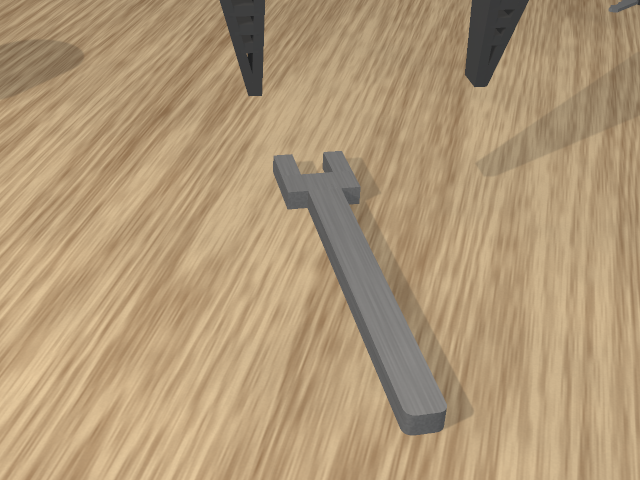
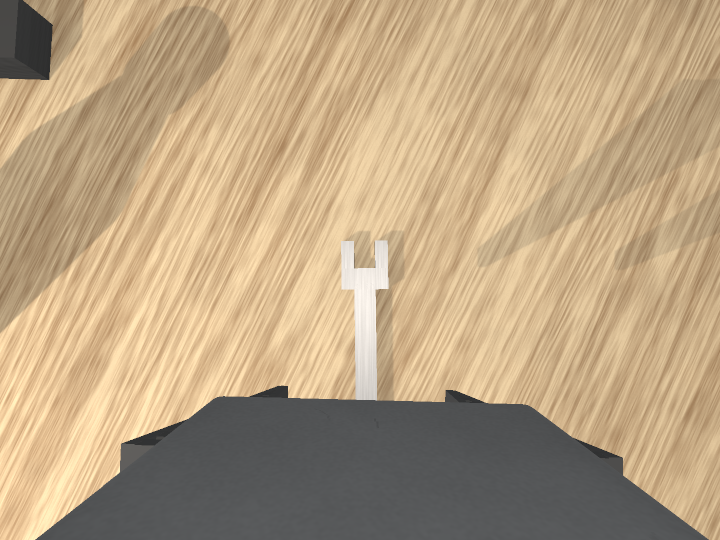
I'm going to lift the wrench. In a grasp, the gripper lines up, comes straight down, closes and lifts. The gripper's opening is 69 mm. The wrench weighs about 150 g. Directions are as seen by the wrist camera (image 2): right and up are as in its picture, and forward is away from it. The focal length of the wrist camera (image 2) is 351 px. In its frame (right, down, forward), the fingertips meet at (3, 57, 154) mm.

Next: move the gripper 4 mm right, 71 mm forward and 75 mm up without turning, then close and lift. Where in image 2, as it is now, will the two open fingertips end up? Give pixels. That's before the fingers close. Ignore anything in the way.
(316, 239) and (423, 242)

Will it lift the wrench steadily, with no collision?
Yes

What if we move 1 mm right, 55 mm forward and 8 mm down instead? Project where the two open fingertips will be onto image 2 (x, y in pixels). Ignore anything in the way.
(308, 377) and (424, 380)

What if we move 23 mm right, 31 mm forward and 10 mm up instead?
(344, 357) and (475, 360)

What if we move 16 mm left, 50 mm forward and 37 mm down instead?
(278, 429) and (397, 433)

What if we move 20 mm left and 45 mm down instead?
(241, 500) and (398, 504)

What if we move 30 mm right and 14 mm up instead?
(356, 364) and (514, 368)

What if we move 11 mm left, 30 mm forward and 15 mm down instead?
(278, 404) and (409, 408)

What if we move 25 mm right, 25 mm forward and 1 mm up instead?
(346, 377) and (482, 380)

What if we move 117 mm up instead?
(287, 130) and (445, 133)
